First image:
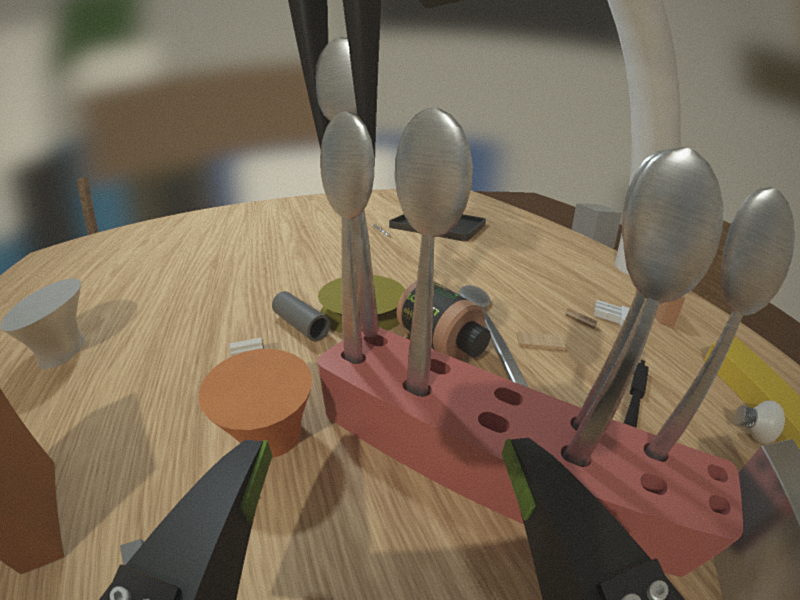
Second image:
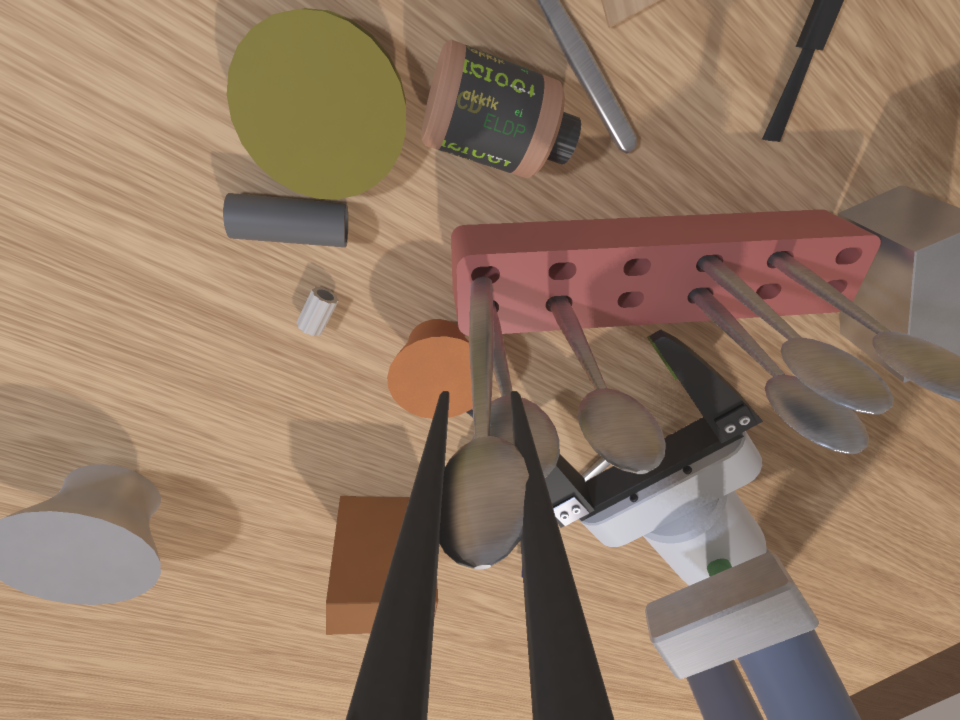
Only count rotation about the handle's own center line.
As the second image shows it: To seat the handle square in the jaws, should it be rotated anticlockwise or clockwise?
Clockwise

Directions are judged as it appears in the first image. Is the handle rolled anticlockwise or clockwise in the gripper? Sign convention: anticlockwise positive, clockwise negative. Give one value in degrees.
17

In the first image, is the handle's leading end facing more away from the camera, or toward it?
Away

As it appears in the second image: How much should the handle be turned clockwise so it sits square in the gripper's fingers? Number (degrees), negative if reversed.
17

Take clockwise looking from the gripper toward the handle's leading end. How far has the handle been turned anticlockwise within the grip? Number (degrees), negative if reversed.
17
